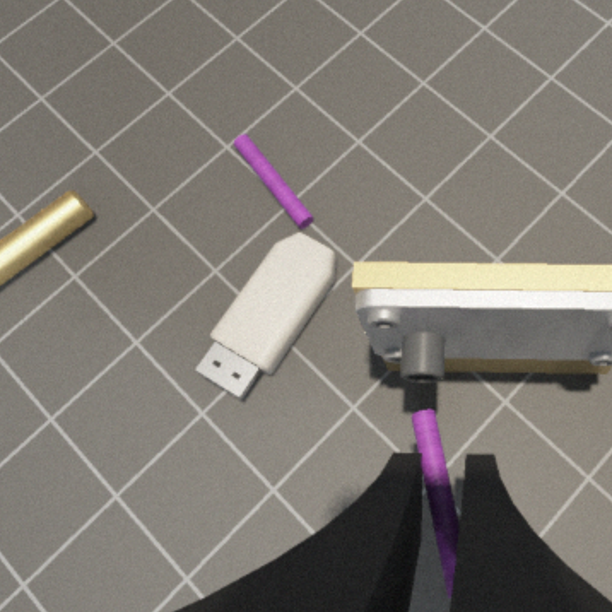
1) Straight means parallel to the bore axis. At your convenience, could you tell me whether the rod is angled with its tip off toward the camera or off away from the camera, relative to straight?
Away
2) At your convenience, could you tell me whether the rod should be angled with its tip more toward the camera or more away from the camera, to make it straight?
Toward
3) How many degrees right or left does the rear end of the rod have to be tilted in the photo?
14° left.
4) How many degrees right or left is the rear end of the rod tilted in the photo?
14° right.
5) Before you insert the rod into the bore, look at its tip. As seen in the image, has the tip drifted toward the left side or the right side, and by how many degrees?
The left side, 14 degrees
